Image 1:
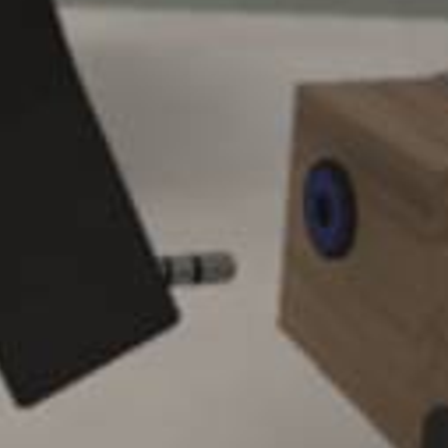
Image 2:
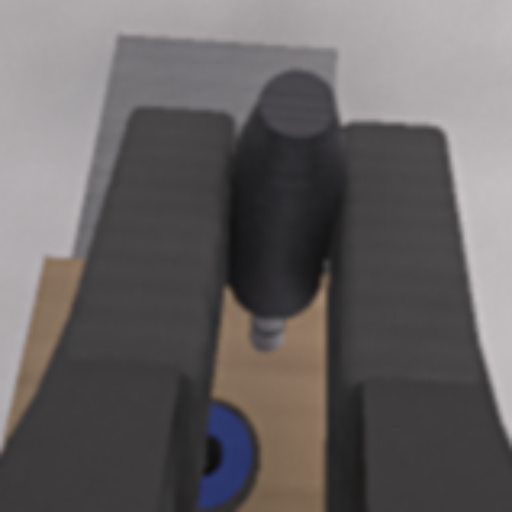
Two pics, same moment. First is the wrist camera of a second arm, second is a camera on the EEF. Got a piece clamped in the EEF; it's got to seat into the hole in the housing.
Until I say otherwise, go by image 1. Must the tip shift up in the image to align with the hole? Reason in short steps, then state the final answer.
Tip at (231, 266), hole at (323, 209)
Gap along the axis ≈ 8.5 mm
Pushed straight in, it lands at (298, 260)
Its miss has a component of 47.8 px down in the image
Scale that way ≈ 8.86 px/mm
Offset = 47.8 / 8.86 = 5.4 mm
Final answer: yes

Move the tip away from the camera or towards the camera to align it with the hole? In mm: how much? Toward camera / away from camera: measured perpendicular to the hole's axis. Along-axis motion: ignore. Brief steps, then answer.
Image 1: tip at (231, 266), hole at (323, 209)
Image 2: tip at (265, 337), hole at (203, 454)
Let g be the gap along the axis, d the offset away from image 1's camera, and s the offset downward in image 1
s ≈ 5.4 mm
In image 1 it looks 11.1 mm out along the axis: 0.9 g + 0.44 d - 0.01 s = 11.1
In image 2 it looks 6.2 mm across the axis (right is positive): 0.96 d - 0.28 s = 6.2
Solving: g = 8.5 mm, d = 8.0 mm
Final answer: 8.0 mm towards

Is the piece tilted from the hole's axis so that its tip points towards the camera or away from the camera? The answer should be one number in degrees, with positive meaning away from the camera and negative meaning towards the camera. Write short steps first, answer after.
If it were straight, the piece would be seen about 68° from end-on
It's seen about 69° from end-on
Its back end leans 69 - 68 = 1° away from the camera, so its tip points towards the camera
Final answer: -1
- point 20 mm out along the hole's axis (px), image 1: (156, 224)
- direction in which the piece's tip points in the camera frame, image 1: [0.93, 0.00, 0.36]
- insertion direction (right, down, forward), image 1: [0.92, -0.02, 0.39]
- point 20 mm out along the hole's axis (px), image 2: (203, 369)
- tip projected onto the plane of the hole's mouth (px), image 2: (263, 372)
